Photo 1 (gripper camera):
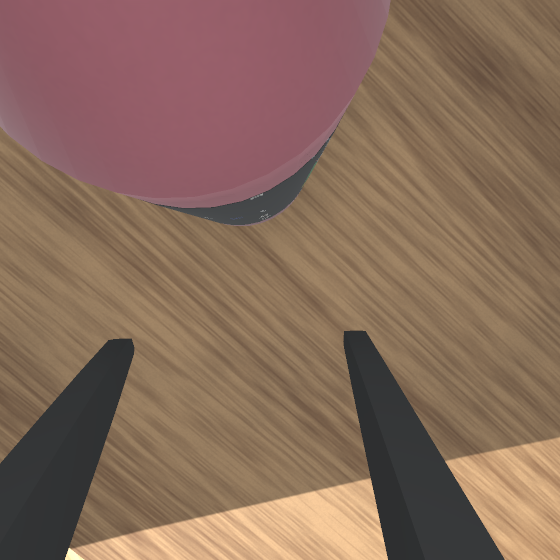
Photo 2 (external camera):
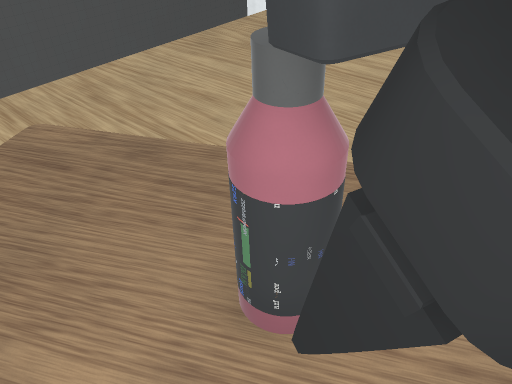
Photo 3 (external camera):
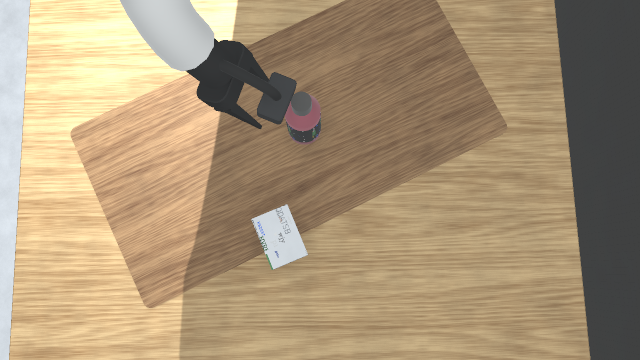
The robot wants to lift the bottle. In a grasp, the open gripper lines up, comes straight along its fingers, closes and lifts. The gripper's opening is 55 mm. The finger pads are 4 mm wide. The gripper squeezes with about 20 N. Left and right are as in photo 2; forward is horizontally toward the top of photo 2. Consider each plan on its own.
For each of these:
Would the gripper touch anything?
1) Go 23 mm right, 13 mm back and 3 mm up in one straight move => No
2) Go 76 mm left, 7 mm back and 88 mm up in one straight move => No
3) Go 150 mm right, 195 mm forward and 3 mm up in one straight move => No
